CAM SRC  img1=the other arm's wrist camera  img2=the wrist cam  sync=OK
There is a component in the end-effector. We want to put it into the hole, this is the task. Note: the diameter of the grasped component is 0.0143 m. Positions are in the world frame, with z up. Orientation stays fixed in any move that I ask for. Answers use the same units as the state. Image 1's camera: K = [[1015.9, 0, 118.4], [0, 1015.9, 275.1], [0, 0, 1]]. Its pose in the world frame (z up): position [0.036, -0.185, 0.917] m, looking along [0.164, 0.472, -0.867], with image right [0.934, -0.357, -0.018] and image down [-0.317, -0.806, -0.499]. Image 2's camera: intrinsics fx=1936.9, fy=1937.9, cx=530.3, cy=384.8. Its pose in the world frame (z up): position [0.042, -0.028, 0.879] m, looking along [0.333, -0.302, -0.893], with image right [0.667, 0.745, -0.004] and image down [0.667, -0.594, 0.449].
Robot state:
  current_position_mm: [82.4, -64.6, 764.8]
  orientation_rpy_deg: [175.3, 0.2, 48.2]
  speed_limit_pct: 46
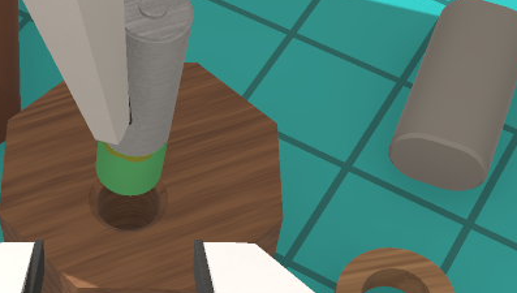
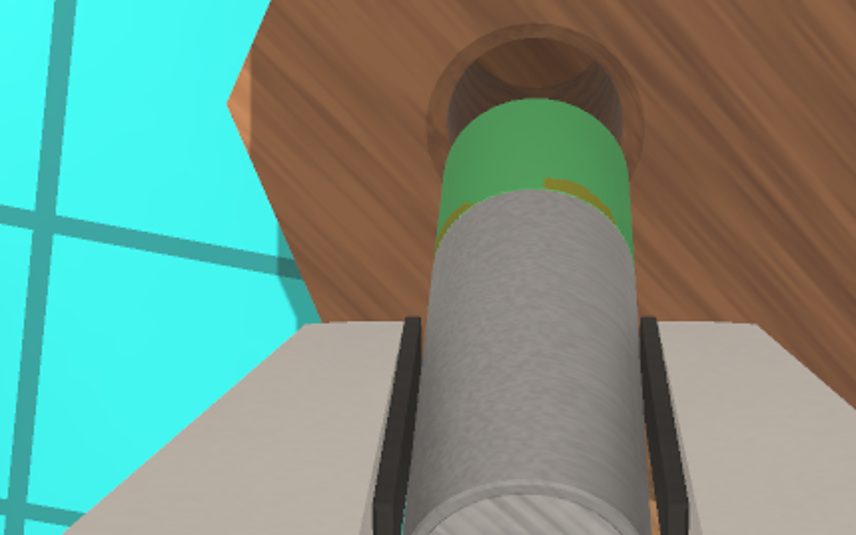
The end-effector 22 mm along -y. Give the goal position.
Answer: [82.4, -86.6, 764.8]
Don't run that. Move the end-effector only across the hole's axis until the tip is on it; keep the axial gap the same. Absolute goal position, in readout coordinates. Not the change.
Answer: [82.3, -64.6, 764.8]
